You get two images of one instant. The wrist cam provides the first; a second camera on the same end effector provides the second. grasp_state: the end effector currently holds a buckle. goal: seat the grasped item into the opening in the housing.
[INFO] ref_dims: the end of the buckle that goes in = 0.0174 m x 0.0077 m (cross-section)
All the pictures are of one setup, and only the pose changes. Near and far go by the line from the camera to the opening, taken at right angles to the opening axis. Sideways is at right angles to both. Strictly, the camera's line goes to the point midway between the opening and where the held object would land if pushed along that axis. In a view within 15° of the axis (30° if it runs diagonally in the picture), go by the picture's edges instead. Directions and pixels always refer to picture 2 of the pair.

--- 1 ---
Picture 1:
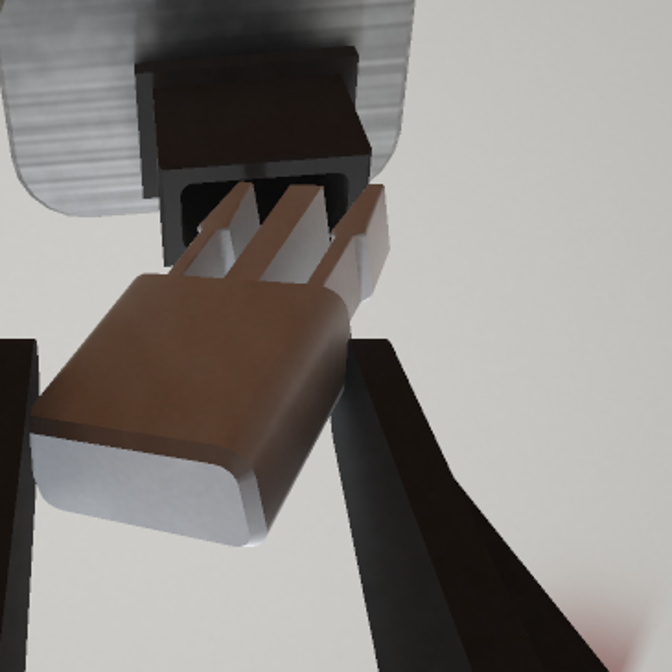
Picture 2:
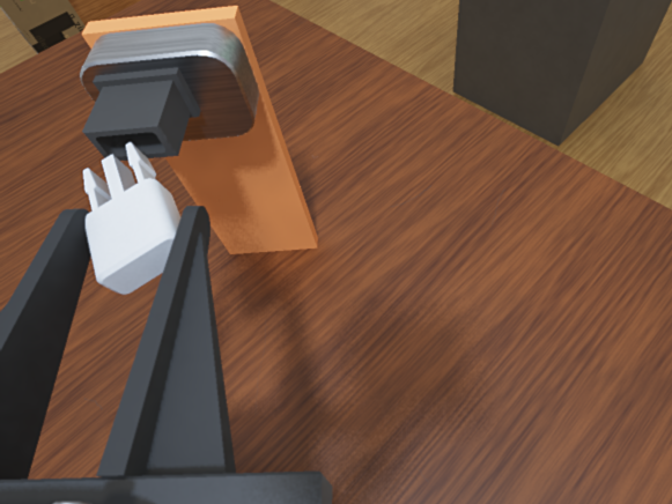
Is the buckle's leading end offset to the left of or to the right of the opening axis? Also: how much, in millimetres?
left, 2 mm
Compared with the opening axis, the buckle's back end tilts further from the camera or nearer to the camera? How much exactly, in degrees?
nearer, 21°
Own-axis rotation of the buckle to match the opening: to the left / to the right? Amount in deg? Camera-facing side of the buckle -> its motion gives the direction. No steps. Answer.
right, 10°
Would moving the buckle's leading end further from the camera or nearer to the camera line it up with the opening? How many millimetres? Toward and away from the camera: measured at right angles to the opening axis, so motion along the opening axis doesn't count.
nearer, 5 mm
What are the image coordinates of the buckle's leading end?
(116, 165)
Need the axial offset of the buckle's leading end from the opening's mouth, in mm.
5 mm

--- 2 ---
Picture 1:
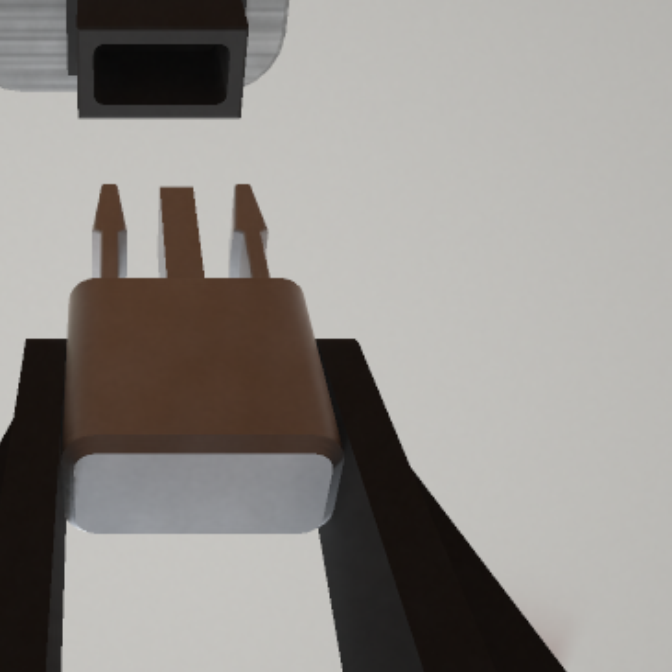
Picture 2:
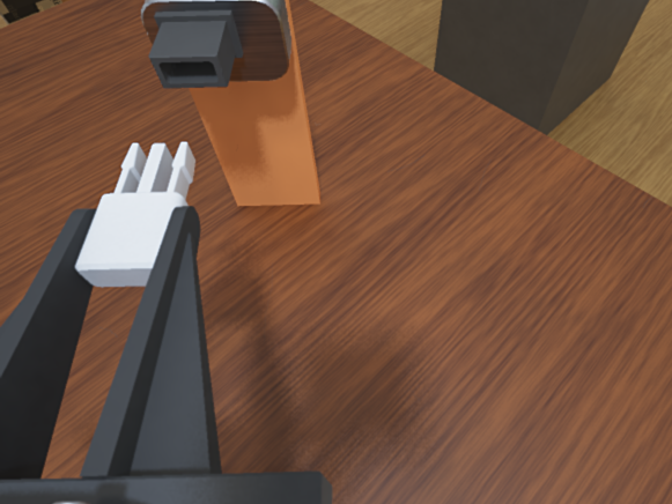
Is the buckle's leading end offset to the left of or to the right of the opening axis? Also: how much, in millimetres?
0 mm
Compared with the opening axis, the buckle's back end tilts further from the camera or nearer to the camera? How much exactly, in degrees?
0°
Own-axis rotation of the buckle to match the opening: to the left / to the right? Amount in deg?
0°
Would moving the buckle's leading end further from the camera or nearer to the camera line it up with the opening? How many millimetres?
0 mm
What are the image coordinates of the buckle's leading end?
(164, 152)
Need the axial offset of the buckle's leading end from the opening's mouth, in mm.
37 mm
